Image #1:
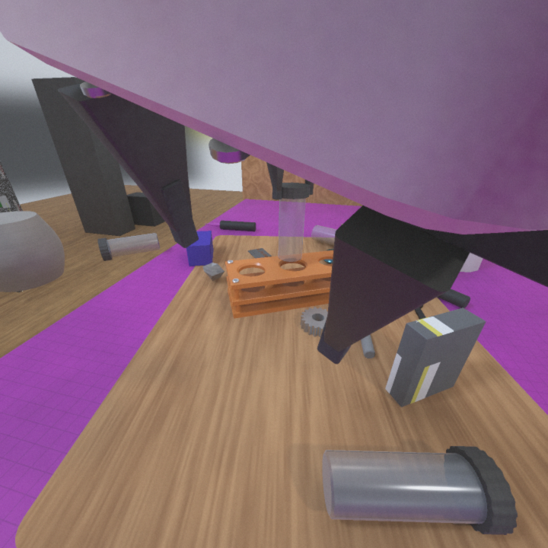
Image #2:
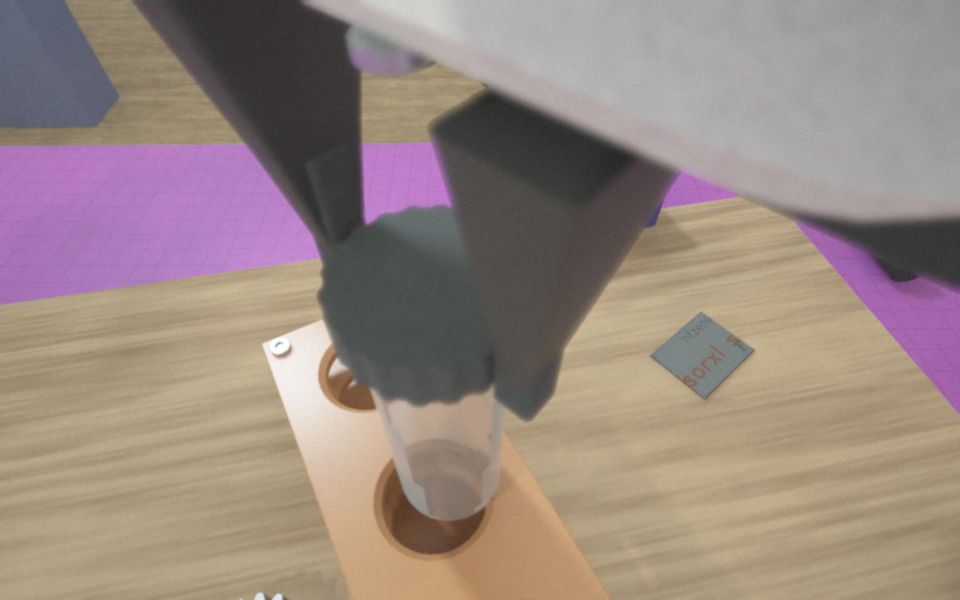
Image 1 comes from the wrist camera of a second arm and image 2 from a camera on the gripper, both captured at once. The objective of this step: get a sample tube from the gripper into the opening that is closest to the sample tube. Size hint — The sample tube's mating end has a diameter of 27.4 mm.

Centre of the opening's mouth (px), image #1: [293, 264]
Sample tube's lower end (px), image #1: [289, 257]
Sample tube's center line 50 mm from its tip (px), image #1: [291, 214]
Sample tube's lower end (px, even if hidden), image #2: [450, 470]
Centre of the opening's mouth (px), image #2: [434, 495]
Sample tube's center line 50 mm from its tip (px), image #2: [439, 377]
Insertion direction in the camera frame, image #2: [0.00, 0.63, 0.78]
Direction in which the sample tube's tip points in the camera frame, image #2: [0.00, 0.63, 0.78]
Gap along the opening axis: 6 mm
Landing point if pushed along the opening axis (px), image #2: [451, 478]
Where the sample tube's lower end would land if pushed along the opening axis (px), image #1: [289, 262]
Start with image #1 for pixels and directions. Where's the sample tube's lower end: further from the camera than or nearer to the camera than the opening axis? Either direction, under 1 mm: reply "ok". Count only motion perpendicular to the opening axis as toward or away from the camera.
Further
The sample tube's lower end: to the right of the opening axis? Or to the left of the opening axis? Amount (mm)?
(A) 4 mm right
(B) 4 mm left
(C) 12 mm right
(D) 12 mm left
B
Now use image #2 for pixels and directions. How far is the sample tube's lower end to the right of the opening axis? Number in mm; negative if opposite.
+6
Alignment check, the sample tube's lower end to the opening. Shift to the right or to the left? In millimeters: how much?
Left, 6 mm
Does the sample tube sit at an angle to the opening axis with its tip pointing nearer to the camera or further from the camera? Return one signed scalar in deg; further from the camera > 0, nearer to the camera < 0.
0
